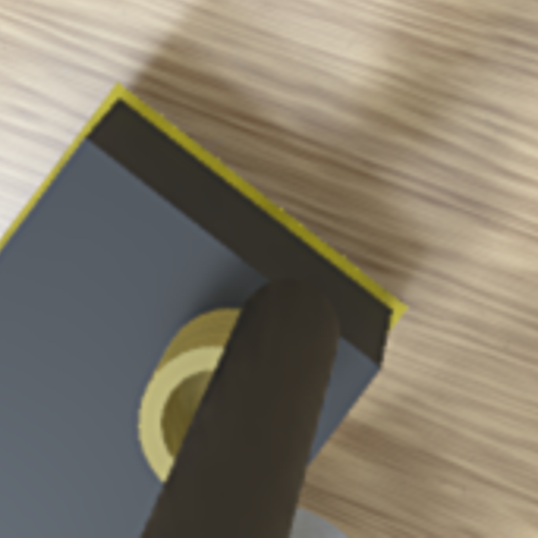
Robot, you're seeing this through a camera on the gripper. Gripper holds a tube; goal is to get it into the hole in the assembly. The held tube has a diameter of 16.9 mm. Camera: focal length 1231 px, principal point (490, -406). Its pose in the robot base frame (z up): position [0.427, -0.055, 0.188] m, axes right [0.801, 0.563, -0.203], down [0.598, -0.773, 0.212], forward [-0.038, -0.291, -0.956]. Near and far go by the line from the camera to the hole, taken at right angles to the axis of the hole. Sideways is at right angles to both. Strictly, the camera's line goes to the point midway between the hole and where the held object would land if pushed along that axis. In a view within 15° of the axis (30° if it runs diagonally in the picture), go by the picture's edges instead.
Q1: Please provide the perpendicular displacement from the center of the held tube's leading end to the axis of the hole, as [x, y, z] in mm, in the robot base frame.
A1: [-0.1, -19.2, 5.8]
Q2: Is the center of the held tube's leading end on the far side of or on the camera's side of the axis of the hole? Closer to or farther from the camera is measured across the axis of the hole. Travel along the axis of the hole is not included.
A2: camera's side
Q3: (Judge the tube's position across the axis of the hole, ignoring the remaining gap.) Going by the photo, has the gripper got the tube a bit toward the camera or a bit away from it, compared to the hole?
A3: A bit toward the camera, 19 mm.
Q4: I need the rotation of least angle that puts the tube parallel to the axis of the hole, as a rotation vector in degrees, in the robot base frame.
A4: [6, 2, -1]
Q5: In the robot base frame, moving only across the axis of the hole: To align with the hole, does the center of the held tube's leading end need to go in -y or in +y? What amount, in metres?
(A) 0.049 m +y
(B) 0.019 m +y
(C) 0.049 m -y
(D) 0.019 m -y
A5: D
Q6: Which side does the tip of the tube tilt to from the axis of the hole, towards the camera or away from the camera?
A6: away
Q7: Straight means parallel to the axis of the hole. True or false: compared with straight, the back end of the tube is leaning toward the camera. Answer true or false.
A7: true
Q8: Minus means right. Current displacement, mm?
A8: -6 mm
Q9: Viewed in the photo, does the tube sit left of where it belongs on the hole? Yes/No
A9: No
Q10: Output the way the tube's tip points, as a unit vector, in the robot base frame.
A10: [0.04, -0.38, -0.92]
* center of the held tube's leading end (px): (287, 334)
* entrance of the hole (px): (215, 425)
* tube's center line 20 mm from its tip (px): (264, 399)
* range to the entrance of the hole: 24.6 cm
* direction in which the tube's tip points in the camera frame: [0.00, 0.12, 0.99]
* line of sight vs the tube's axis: 25°
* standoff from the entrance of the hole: 0.002 m
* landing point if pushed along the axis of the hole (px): (289, 326)
